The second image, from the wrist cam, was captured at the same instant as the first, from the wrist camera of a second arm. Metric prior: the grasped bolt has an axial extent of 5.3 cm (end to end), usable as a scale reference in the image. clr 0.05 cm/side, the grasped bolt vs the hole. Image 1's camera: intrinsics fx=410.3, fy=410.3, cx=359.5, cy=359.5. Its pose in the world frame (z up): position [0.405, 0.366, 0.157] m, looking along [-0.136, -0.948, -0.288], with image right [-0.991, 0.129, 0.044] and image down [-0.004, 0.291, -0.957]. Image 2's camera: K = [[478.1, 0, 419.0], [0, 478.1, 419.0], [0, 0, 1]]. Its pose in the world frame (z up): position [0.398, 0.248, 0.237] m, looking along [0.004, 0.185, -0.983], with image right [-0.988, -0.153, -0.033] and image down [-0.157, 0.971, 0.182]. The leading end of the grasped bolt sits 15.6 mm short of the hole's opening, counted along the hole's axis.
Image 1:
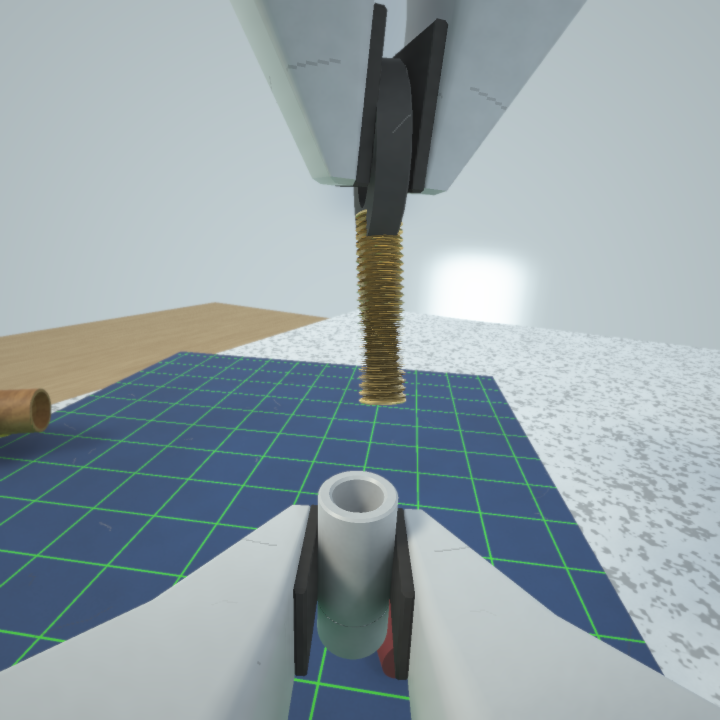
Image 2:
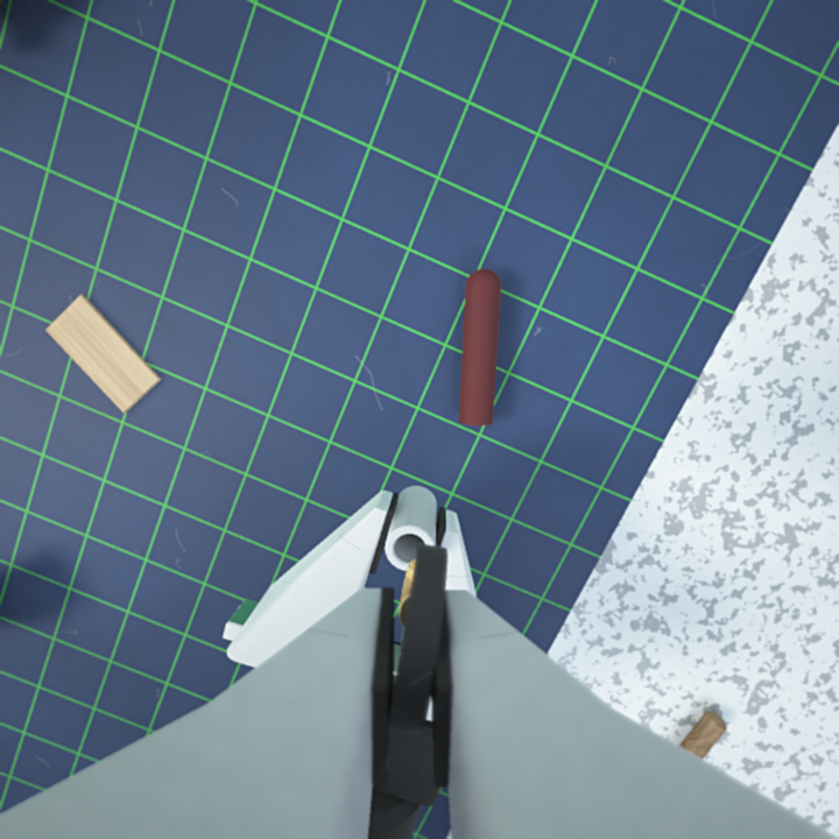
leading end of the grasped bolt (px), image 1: x=382, y=402
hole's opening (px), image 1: x=358, y=492
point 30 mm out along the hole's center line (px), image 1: x=366, y=321
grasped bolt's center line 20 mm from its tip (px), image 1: x=380, y=280
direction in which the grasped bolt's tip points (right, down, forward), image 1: [0.02, 1.00, 0.03]
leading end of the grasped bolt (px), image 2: x=423, y=572
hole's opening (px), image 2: x=410, y=549
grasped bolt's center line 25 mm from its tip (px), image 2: x=421, y=604
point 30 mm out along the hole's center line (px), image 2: x=400, y=618
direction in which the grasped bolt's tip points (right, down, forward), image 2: [0.02, 0.09, 1.00]
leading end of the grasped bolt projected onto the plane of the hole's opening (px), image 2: x=425, y=542
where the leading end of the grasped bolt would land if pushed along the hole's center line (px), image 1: x=377, y=481

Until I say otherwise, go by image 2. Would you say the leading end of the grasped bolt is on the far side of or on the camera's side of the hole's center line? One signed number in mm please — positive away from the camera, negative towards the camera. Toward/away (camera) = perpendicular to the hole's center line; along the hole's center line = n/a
-2.7

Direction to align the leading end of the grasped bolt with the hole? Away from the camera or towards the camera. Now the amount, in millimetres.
2.7 mm away

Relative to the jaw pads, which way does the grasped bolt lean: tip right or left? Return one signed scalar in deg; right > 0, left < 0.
2

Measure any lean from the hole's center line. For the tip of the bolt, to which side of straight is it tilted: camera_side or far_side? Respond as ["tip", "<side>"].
["tip", "far_side"]

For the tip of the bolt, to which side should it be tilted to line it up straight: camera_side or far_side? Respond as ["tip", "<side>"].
["tip", "camera_side"]

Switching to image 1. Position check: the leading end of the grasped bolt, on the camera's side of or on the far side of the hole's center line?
far side

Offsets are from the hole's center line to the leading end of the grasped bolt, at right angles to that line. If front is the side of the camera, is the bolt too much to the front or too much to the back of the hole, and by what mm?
Too much to the back, 3.5 mm.
